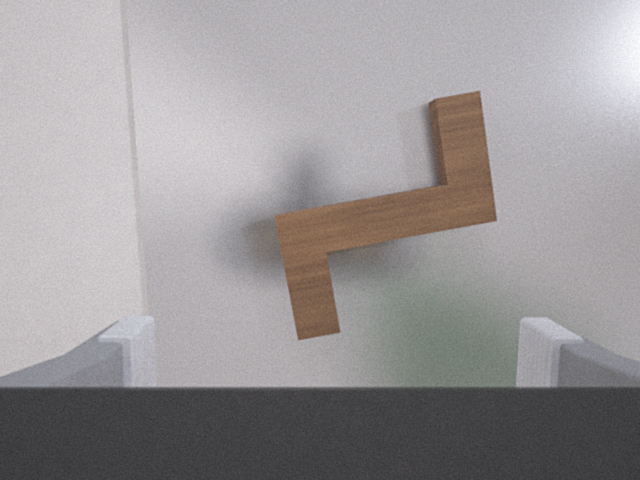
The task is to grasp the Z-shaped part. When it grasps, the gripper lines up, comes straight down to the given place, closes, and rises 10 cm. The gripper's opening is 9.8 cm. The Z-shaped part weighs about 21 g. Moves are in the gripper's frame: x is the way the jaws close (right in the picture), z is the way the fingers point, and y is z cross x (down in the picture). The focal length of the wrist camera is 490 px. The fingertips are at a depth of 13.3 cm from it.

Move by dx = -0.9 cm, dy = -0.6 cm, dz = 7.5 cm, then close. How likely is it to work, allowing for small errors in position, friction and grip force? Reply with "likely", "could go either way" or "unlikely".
could go either way

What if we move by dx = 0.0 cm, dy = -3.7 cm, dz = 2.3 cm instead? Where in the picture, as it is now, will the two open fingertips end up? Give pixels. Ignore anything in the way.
(175, 213) and (492, 217)

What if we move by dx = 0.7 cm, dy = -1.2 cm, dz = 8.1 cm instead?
(227, 262) and (453, 264)
